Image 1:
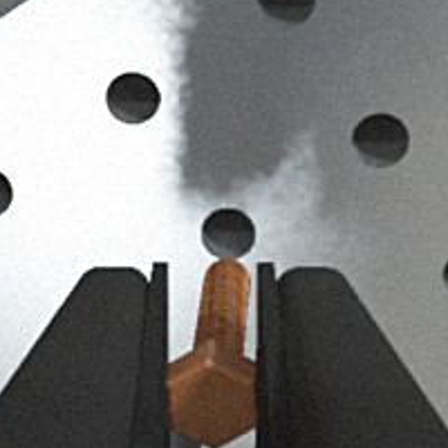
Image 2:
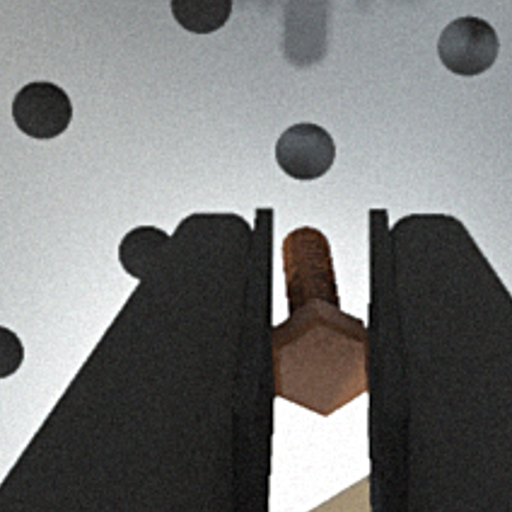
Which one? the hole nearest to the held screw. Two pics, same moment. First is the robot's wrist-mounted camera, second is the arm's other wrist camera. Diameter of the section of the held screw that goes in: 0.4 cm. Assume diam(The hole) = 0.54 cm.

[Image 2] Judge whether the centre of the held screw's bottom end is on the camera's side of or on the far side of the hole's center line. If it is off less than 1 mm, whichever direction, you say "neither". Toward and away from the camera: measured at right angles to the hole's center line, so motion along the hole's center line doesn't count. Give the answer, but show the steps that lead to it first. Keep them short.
Image 2: leading end at (305, 249), hole at (305, 151)
Image 1: leading end at (227, 278), hole at (228, 234)
Let g be the gap along the axis, d the offset away from image 2's camera, and s the offset to the right in image 2
s ≈ -0.3 mm
In image 2 it looks 7.5 mm out along the axis: 0.31 g + 0.95 d = 7.5
In image 1 it looks 3.7 mm out along the axis: 0.36 g - 0.93 d + 0.07 s = 3.7
Solving: g = 16.7 mm, d = 2.5 mm
Answer: far side
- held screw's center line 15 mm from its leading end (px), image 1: (216, 361)
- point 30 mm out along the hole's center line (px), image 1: (221, 376)
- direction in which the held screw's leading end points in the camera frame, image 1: [0.09, -0.27, 0.96]
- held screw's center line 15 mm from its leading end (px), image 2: (316, 326)
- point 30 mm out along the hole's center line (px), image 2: (311, 288)
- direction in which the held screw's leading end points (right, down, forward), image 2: [-0.03, -0.20, 0.98]
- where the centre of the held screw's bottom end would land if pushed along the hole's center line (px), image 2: (303, 177)
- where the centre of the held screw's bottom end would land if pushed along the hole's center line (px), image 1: (230, 210)
